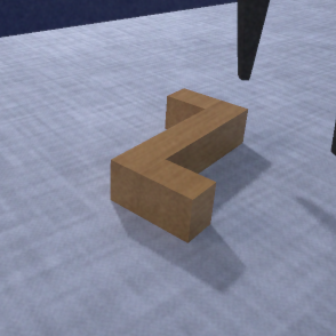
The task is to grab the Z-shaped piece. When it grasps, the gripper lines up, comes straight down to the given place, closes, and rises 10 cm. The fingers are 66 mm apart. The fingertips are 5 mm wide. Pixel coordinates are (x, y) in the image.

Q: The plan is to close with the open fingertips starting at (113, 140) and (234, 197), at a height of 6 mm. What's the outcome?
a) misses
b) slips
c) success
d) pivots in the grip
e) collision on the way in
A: c
